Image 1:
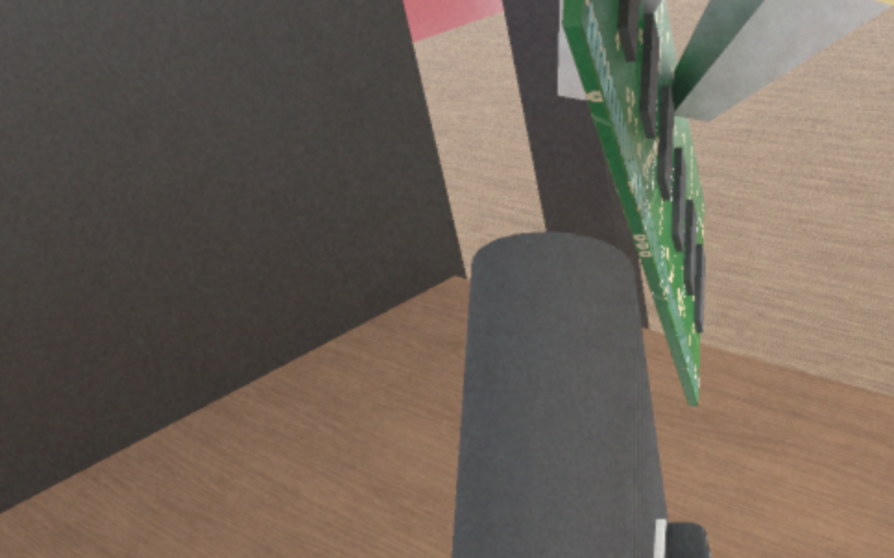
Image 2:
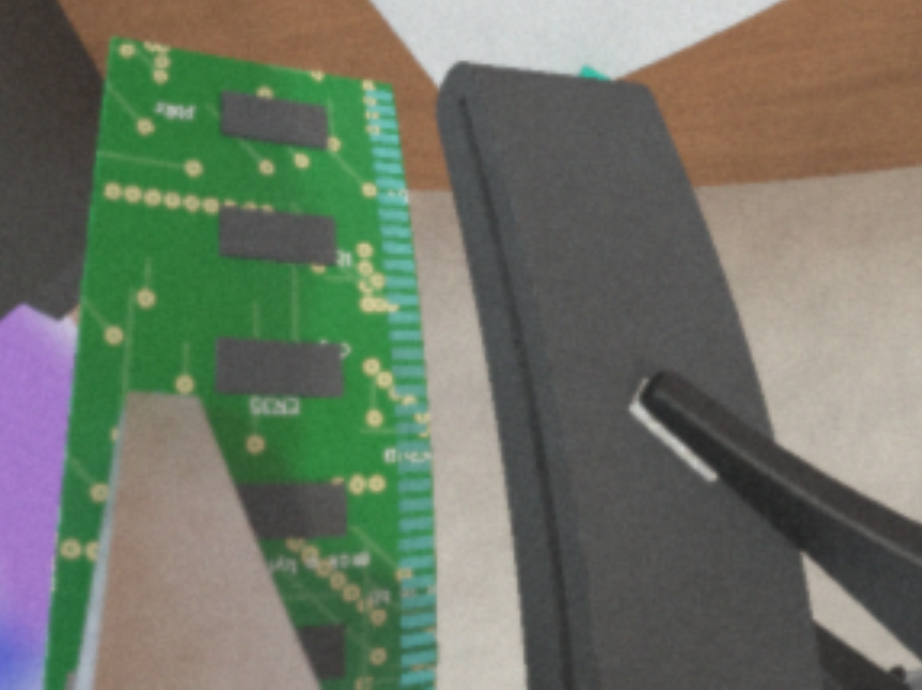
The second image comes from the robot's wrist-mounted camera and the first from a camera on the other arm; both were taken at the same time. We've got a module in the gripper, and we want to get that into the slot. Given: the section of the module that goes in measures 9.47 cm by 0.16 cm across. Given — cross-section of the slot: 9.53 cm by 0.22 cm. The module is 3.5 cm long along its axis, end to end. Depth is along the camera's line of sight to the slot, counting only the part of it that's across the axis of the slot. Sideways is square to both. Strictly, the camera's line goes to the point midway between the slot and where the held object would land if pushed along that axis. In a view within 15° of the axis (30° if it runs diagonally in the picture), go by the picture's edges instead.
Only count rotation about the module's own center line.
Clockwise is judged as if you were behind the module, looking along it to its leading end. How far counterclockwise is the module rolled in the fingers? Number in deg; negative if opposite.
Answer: -26.1
